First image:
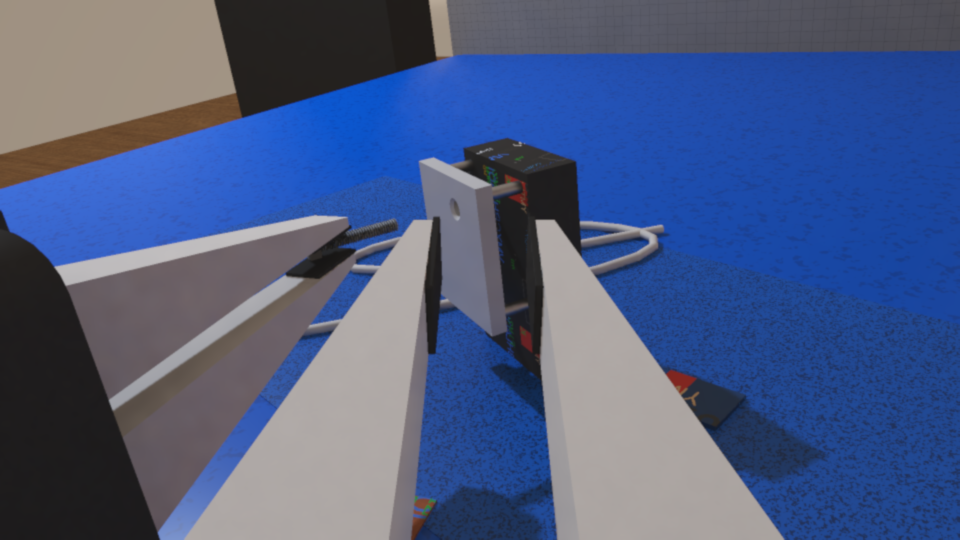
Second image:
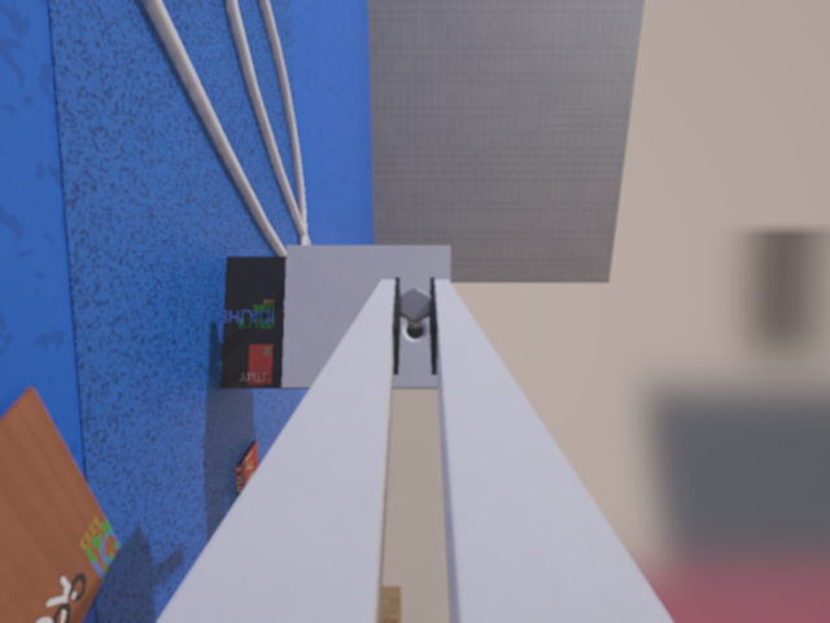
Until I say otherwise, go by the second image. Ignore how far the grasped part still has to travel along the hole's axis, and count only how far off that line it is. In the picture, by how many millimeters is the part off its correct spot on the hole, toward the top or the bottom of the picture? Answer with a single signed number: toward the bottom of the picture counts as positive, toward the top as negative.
-0.7 mm
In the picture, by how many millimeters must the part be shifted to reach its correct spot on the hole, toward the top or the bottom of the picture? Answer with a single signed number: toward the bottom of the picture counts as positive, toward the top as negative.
+0.7 mm
